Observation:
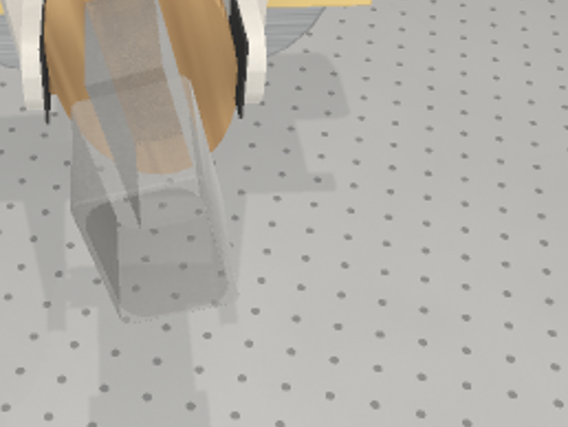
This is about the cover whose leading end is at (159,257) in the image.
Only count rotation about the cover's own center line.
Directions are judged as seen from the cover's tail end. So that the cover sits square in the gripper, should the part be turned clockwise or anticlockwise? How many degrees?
15 deg anticlockwise

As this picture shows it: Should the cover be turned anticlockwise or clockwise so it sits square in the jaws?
Clockwise

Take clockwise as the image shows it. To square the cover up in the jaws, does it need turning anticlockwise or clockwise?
Clockwise
